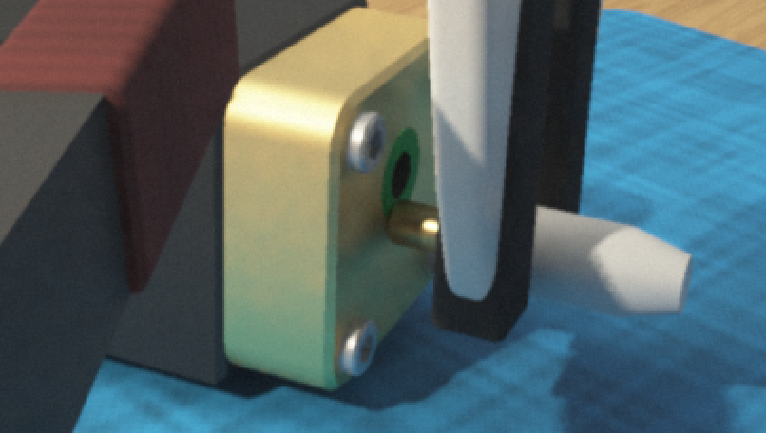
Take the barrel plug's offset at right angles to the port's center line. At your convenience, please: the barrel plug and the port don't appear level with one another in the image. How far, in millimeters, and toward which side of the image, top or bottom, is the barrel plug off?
Toward the bottom, 5.5 mm
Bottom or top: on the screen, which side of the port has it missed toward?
bottom
